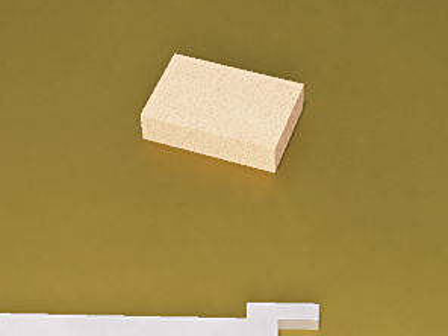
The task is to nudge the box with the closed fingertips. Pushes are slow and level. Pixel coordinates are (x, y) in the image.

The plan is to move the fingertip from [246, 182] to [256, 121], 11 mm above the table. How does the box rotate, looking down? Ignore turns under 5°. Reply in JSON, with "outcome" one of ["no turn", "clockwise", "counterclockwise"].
{"outcome": "counterclockwise"}
